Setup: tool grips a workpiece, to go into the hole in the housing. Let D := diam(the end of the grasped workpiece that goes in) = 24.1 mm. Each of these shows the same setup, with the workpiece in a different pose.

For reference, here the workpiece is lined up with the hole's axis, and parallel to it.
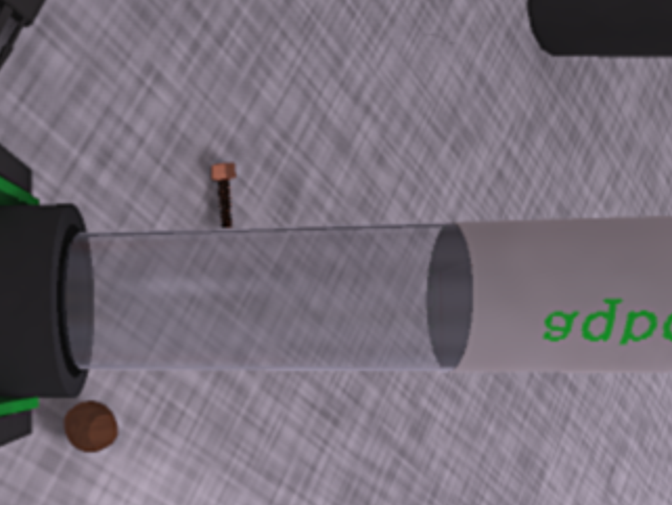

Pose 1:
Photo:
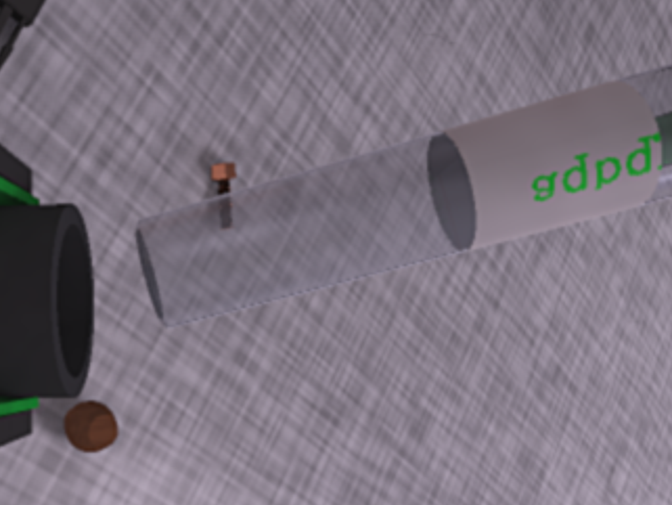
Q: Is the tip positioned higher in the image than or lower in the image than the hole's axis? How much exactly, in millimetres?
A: Higher, 5 mm
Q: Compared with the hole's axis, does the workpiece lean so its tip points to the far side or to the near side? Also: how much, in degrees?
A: 0°
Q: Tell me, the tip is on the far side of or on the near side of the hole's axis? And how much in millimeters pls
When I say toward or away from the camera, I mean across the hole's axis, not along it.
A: Far side, 27 mm
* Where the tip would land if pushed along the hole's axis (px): x=103, y=276
